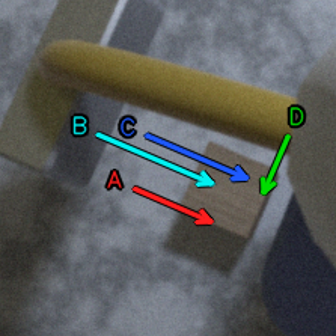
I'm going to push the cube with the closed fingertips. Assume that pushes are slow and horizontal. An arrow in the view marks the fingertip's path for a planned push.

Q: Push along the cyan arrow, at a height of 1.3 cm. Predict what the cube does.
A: It slides along with almost no turn.

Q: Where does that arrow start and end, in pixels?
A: From [98, 134] to [211, 183]
